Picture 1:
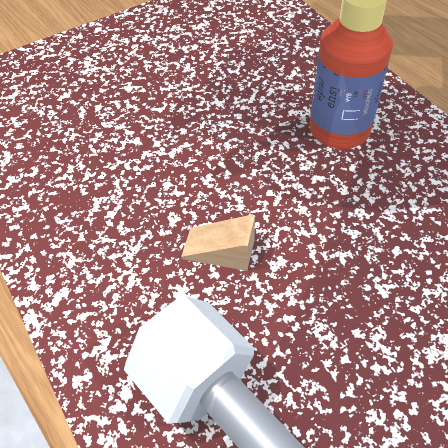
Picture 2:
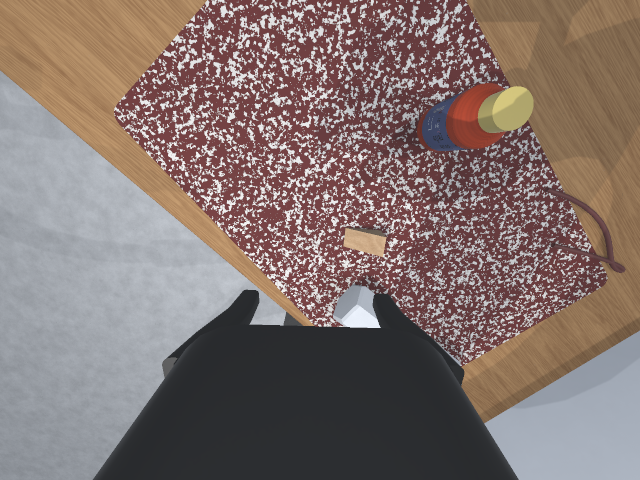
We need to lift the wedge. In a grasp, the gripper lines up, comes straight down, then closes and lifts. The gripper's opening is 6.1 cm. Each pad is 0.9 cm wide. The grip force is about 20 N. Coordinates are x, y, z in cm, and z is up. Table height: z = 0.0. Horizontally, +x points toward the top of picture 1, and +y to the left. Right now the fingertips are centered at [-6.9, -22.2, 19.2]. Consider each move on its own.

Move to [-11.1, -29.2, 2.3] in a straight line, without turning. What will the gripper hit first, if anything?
Nothing

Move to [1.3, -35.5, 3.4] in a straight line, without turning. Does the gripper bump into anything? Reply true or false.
true

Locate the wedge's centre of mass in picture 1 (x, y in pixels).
[226, 242]
